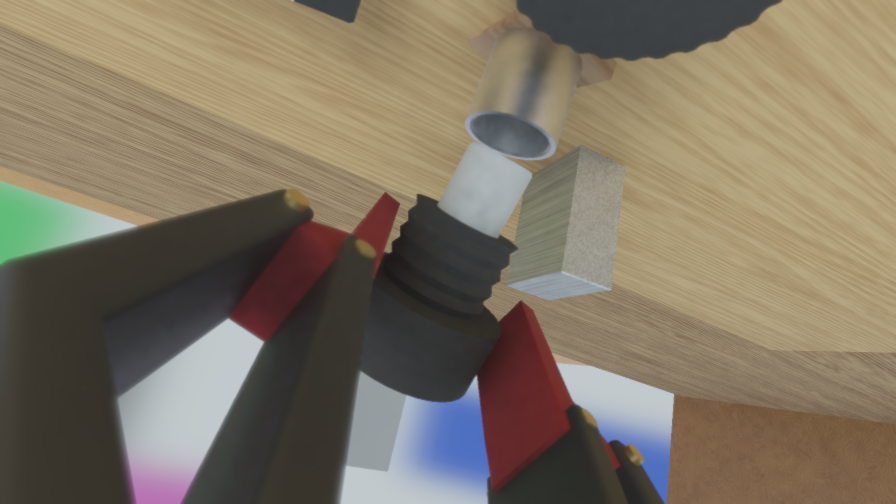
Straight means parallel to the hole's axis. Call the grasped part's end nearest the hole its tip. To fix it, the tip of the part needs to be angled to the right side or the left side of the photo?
It needs to be angled to the left side.

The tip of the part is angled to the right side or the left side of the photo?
It is angled to the right side.

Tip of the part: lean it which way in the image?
Left

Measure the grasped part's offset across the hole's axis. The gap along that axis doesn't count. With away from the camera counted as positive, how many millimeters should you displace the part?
-2.6 mm

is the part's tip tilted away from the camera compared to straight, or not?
no
